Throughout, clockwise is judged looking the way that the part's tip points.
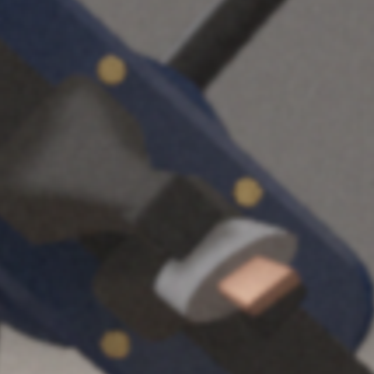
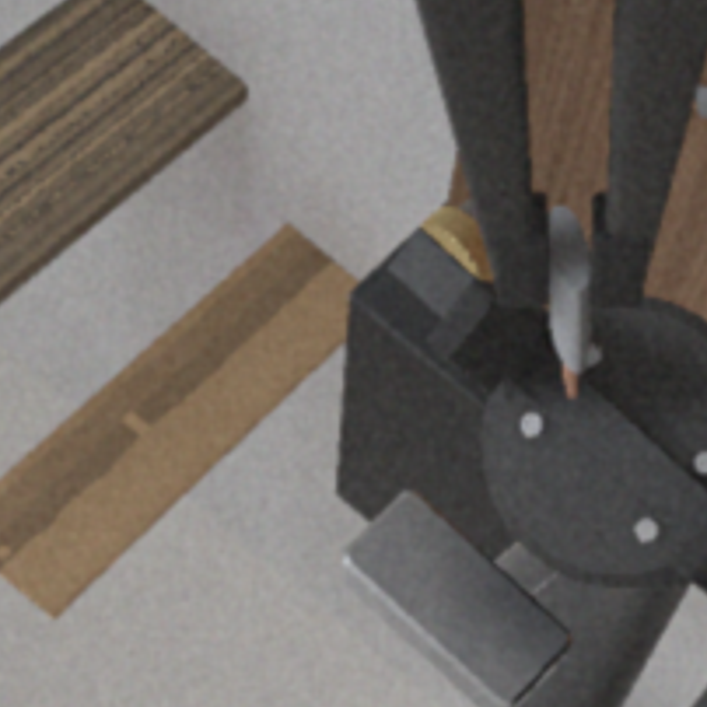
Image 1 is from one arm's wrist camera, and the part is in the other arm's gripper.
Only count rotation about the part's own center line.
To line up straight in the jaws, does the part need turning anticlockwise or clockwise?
clockwise
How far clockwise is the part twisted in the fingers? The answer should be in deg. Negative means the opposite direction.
-13
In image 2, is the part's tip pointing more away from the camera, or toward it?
away
